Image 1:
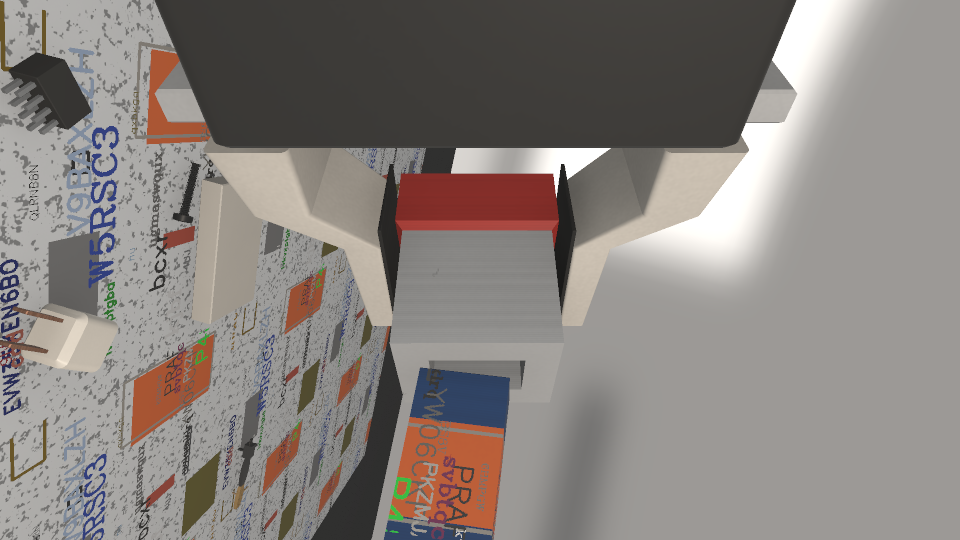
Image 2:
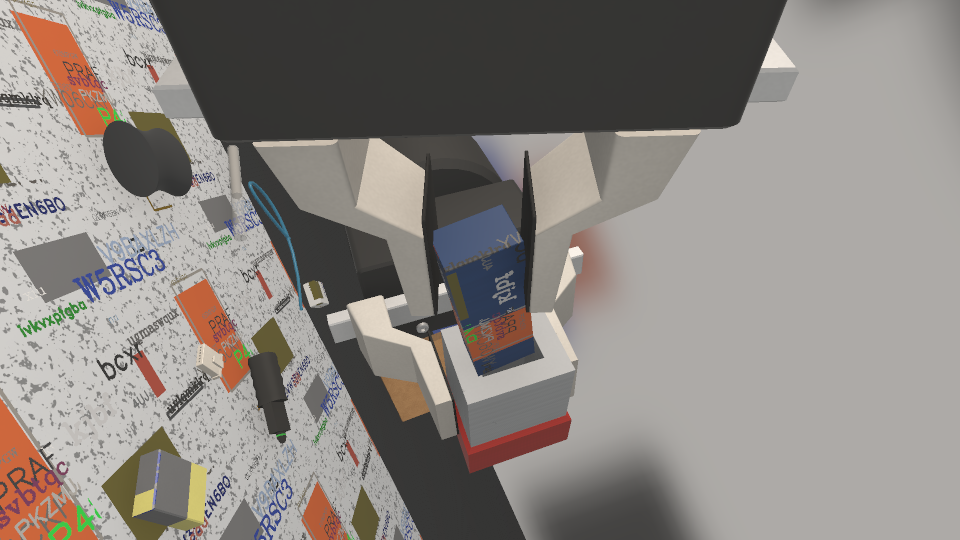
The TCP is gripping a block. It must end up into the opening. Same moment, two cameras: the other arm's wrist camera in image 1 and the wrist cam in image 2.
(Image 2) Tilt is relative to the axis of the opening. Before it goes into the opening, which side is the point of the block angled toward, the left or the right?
It's angled toward the right.
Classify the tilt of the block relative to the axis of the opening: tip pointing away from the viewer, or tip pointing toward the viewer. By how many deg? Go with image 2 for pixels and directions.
7° away
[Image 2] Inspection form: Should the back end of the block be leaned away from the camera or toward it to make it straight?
The back end should be leaned 7° away from the camera.
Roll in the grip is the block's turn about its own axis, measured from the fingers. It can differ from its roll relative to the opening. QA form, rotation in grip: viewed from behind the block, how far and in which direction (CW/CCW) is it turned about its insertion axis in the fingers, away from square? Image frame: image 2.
20° CCW
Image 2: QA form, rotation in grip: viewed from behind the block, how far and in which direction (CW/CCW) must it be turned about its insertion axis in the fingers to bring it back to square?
20° CW
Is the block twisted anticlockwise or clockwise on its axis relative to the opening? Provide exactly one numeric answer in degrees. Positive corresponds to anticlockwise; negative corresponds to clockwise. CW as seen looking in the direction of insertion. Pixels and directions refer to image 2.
2
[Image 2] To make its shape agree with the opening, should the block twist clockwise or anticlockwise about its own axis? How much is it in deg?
2° clockwise
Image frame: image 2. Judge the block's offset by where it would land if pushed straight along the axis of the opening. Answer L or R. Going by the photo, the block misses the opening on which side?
L
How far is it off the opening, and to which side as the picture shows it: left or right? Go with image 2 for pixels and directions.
2 mm to the left
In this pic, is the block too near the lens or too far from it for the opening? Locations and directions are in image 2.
Too near
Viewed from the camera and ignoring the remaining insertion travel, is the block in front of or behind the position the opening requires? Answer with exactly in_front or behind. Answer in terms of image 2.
in_front
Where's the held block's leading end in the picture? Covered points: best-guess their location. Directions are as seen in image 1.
[466, 383]
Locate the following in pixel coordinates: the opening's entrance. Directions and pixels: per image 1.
[477, 375]
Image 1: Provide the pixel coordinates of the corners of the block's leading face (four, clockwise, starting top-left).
[420, 367], [509, 377], [509, 398], [427, 388]
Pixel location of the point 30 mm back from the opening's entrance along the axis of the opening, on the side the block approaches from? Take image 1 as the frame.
[477, 536]
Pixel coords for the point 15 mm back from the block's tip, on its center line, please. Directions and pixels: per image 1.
[454, 459]
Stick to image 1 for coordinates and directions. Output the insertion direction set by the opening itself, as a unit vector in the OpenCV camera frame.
[0.00, -0.79, 0.61]
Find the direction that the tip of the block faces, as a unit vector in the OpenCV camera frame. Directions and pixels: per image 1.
[0.14, -0.83, 0.54]
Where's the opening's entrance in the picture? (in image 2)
[505, 349]
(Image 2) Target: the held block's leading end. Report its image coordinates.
[498, 347]
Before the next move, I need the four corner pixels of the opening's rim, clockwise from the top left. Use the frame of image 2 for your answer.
[468, 341], [527, 323], [544, 357], [482, 377]
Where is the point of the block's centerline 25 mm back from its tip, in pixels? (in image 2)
[489, 303]
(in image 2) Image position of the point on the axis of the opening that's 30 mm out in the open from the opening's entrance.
[507, 283]
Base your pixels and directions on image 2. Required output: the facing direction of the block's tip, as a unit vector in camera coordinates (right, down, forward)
[0.13, 0.56, 0.82]
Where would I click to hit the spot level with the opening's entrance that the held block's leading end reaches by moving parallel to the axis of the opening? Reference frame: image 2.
[498, 351]
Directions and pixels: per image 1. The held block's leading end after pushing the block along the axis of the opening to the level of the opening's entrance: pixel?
[466, 375]
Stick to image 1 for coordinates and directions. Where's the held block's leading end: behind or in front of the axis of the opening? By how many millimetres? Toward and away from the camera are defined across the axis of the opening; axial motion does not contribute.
0 mm
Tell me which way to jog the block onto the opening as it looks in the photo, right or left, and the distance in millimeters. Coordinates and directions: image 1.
Right, 2 millimeters
